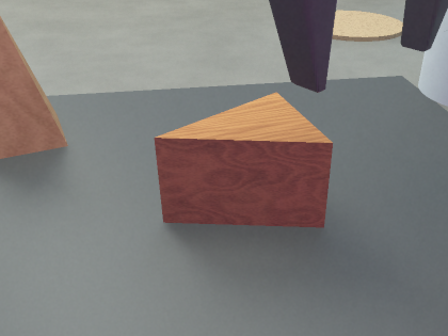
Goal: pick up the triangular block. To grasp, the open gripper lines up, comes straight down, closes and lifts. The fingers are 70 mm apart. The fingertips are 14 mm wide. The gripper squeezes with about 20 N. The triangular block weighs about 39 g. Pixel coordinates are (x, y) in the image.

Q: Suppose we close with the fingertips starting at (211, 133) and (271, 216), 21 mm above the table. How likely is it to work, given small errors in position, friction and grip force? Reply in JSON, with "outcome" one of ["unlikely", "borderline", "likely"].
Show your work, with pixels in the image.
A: Way in: clear.
The fingers overlap it by 18 mm from their tips.
Width at the pads: 32 mm
Once gripped, the pads press on it about 25° from head-on.
Weight: about 39 g
Center of mass: (255, 164), 9 mm horizontally from the middle of where it's gripped
The pads can hold that.
Answer: {"outcome": "likely"}
